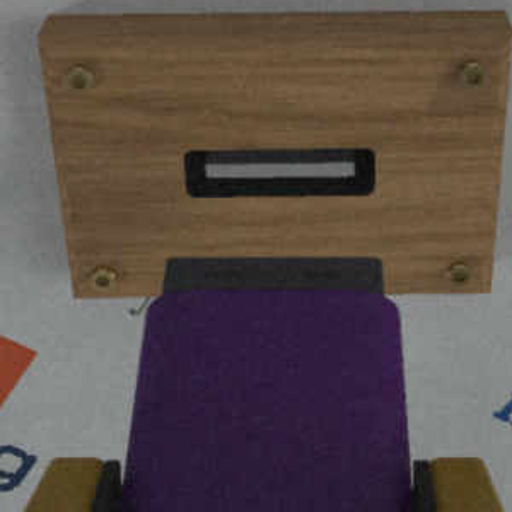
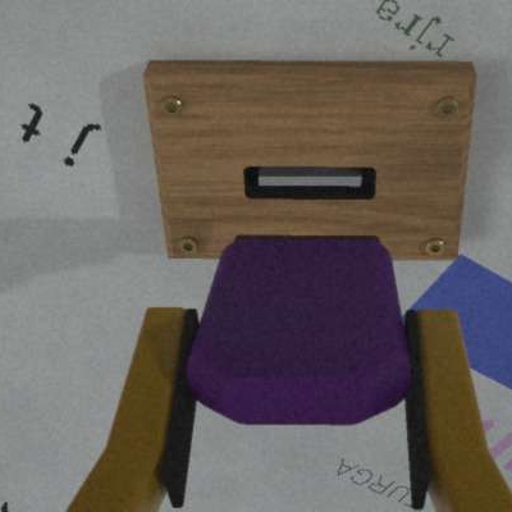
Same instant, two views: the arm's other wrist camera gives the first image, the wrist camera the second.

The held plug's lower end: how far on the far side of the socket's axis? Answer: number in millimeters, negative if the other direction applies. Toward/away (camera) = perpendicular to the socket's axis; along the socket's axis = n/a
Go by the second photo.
0.1
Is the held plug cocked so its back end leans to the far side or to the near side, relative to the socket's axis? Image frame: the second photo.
Near side
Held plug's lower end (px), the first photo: [274, 275]
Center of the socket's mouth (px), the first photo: [280, 173]
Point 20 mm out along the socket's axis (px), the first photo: [277, 257]
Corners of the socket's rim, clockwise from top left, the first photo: [183, 150], [375, 148], [374, 195], [186, 198]
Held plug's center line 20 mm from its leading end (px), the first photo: [270, 417]
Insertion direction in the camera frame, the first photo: [-0.01, -0.48, 0.88]
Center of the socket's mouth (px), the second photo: [309, 183]
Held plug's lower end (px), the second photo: [307, 253]
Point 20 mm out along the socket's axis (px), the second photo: [306, 240]
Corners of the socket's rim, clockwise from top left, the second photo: [242, 166], [376, 166], [375, 199], [245, 199]
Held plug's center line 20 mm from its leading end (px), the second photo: [303, 302]
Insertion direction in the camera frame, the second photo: [0.02, -0.56, 0.83]
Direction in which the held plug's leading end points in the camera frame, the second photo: [0.01, -0.34, 0.94]
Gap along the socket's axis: 23.8 mm
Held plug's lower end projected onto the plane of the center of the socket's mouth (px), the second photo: [311, 183]
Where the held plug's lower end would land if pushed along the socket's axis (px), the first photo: [278, 172]
